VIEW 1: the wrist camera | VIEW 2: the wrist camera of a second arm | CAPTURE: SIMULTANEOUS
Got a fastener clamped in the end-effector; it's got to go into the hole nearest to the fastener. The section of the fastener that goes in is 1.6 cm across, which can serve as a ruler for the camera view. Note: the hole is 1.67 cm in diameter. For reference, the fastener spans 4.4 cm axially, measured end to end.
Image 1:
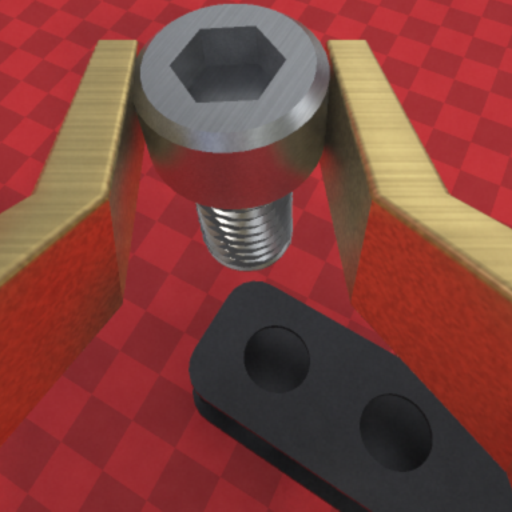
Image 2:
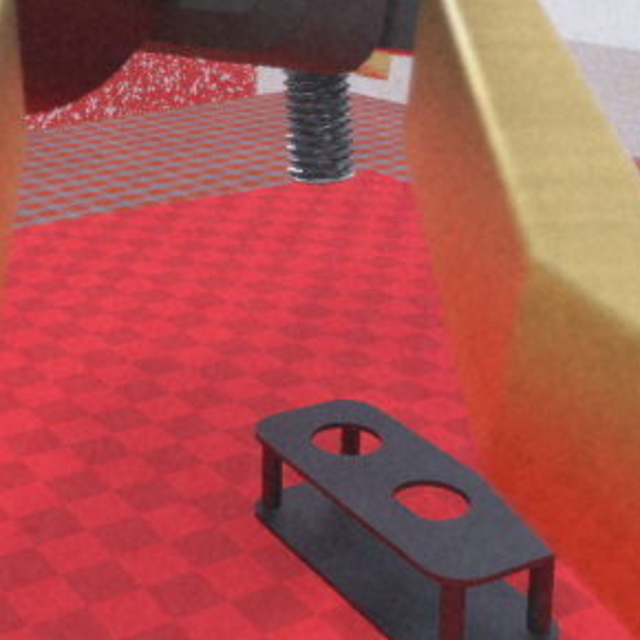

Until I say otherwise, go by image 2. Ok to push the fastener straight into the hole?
No. Swing the fastener's top 4° right, pivoting on its tip. Shift the fastener 7 mm right and 5 mm to the near side. Then slide it straight in.
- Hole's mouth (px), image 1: (276, 358)
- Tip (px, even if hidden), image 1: (247, 232)
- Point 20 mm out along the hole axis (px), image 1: (281, 329)
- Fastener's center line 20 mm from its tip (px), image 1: (240, 169)
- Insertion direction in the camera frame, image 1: [0.02, 0.63, 0.78]
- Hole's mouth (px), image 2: (346, 438)
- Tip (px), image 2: (321, 177)
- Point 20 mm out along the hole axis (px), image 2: (348, 359)
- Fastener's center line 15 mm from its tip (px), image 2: (318, 114)
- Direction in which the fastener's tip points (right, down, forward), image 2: [0.07, 0.99, 0.16]
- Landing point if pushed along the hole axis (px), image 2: (316, 426)
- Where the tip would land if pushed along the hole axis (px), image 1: (242, 349)
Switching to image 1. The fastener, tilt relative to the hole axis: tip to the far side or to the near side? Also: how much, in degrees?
Far side, 1°
